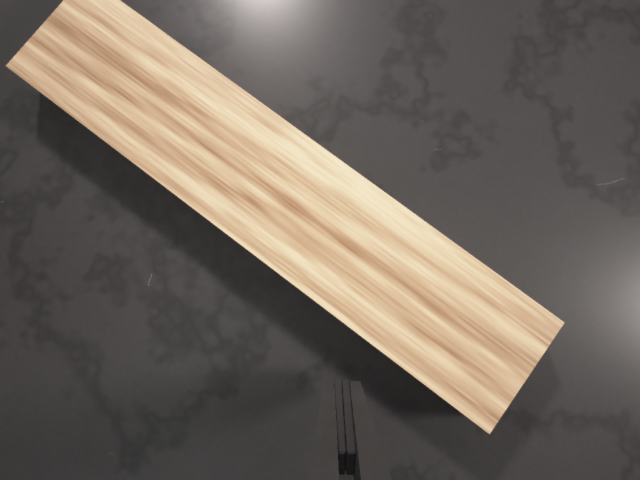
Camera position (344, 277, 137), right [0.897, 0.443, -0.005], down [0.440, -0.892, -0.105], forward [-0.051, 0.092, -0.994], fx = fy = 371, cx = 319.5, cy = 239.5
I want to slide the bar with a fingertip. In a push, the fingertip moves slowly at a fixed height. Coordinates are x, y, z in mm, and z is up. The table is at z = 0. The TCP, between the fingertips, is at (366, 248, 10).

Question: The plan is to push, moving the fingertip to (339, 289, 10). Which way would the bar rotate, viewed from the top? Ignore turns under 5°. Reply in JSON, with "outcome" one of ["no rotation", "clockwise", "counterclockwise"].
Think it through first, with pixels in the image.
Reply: The push goes from (341, 389) to (323, 242).
In the image, it goes mostly up.
The center of mass is at (276, 194).
The push's line passes right of the center of mass.
Pushing up, right of the center of mass, turns it counterclockwise.
Answer: {"outcome": "counterclockwise"}
